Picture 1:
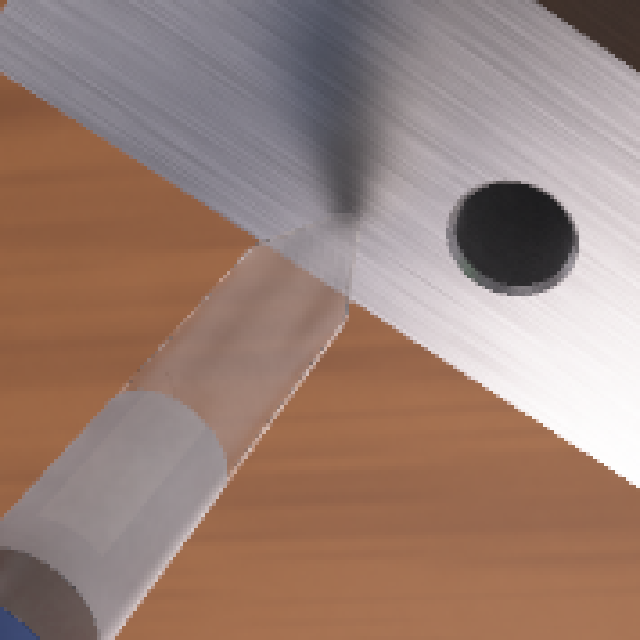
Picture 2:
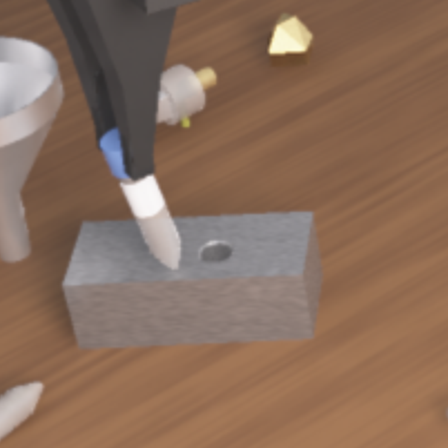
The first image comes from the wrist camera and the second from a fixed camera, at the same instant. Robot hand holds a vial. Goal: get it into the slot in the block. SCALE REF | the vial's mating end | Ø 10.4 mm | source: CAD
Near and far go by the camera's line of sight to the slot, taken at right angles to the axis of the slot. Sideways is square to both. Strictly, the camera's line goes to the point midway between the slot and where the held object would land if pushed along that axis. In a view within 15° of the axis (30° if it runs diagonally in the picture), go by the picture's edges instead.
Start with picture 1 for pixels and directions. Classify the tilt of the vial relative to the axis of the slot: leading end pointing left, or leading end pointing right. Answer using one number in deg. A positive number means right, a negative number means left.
8.4
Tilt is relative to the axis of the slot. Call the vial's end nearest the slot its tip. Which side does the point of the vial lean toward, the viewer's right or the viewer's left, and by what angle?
The viewer's right, 8.4°
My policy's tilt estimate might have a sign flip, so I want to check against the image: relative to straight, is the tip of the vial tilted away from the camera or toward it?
The tip is tilted toward the camera.
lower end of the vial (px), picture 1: [347, 225]
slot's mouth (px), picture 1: [512, 239]
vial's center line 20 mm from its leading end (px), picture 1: [220, 380]
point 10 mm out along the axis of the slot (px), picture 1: [486, 312]
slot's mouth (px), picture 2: [216, 251]
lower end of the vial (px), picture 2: [174, 266]
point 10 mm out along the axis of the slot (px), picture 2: [211, 226]
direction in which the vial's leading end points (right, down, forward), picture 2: [0.20, 0.70, 0.69]
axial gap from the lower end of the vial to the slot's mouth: 0.4 mm
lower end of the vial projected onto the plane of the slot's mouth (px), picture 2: [174, 267]
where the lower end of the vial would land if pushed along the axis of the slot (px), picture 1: [349, 222]
